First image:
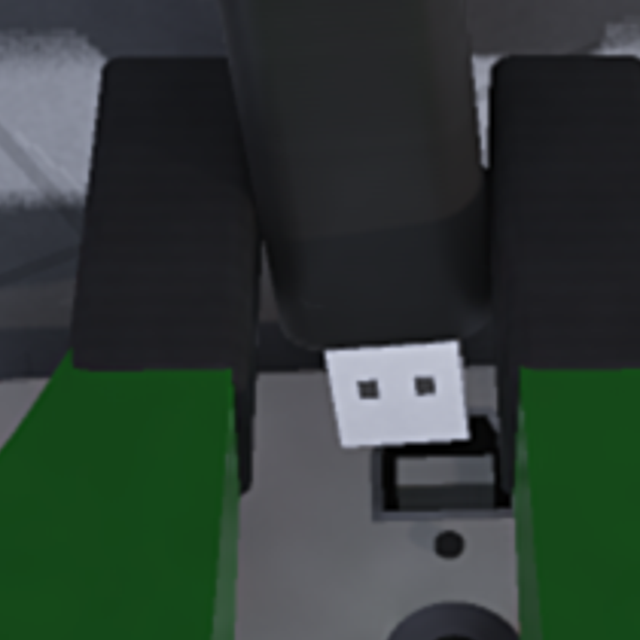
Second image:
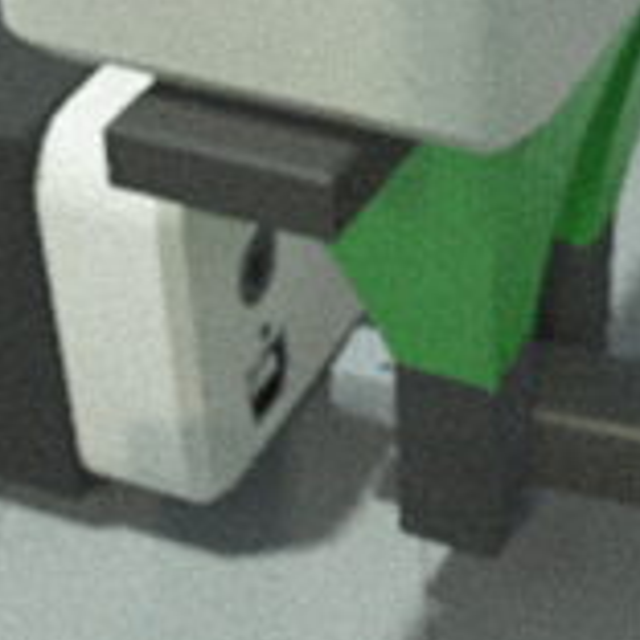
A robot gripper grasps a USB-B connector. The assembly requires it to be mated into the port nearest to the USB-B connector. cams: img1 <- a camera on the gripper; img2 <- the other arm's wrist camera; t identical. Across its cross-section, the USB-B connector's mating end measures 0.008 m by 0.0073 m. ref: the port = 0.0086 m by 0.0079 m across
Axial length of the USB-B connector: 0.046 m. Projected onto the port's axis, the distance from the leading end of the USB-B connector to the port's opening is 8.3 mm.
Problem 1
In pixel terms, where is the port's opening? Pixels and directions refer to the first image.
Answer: (445, 463)
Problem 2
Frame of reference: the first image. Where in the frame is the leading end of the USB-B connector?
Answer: (404, 399)
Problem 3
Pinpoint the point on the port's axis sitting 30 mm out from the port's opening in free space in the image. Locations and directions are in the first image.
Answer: (443, 146)
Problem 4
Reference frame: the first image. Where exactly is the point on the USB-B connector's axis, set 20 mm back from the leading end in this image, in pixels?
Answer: (373, 185)
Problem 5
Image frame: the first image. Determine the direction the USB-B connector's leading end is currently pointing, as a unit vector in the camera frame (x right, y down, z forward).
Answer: [0.10, 0.75, 0.65]
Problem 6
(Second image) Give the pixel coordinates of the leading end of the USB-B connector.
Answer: (345, 373)
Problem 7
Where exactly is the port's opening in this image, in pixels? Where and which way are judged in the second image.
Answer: (267, 378)
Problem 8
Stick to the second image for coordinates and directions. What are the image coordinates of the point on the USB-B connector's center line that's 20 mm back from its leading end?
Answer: (519, 409)
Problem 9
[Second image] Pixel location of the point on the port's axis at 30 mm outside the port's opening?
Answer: (519, 446)
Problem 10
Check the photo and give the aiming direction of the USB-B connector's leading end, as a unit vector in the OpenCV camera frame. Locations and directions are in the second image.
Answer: [-0.93, -0.20, 0.30]
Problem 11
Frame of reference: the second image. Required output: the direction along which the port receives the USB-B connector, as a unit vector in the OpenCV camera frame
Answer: [-0.90, -0.26, 0.35]
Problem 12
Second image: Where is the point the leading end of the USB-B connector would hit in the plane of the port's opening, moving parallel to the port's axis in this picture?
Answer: (277, 356)
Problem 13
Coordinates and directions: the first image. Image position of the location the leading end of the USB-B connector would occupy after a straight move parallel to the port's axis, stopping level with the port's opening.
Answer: (406, 479)
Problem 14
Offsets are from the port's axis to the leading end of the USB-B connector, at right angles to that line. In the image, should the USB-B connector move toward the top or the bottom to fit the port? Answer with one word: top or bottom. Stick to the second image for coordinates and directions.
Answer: bottom
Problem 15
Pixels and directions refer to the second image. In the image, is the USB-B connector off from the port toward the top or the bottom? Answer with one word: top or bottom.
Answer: top
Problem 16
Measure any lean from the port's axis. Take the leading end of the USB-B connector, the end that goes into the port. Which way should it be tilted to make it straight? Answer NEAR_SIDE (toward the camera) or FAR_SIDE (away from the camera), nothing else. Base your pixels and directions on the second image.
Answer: FAR_SIDE
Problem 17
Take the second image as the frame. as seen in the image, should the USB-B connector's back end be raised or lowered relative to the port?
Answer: it should be lowered.
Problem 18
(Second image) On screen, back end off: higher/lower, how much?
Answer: Higher, 3°
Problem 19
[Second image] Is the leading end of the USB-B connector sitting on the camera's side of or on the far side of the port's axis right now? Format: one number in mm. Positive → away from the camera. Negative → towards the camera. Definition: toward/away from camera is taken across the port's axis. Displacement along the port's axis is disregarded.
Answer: 1.1
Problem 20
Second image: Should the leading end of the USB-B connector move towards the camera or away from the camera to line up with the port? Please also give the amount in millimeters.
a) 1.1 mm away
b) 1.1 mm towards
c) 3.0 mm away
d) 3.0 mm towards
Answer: b
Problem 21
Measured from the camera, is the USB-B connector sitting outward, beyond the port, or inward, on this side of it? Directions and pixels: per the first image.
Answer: Inward
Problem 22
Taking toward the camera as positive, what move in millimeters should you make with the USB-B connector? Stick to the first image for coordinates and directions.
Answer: -1.3 mm
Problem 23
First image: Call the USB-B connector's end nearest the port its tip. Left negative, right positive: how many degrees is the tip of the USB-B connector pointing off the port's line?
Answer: 5°
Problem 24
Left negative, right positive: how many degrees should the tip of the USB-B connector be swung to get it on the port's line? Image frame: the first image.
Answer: -5°
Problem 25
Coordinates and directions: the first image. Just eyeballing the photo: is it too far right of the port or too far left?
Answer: It's too far left.
